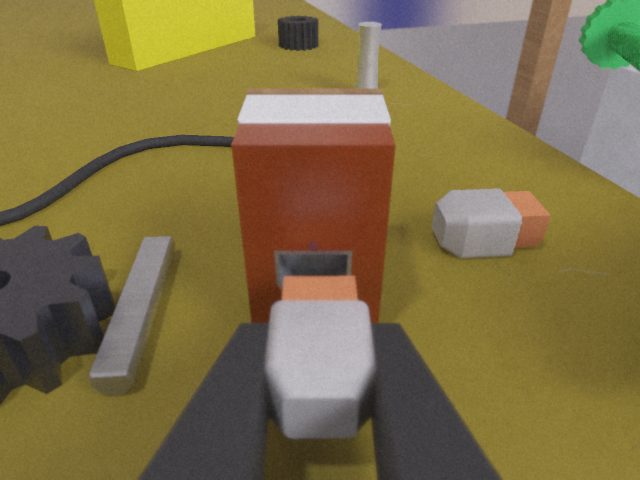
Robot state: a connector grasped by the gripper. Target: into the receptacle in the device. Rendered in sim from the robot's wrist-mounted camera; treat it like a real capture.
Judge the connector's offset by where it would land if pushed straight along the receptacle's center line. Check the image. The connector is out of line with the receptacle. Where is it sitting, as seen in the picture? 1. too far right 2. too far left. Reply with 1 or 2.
1

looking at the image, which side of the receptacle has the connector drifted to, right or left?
right

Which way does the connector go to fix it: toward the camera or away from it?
Toward the camera, 1 mm.

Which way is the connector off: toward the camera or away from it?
Away from the camera, 1 mm.

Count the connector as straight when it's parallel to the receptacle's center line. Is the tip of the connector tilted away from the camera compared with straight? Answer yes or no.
yes
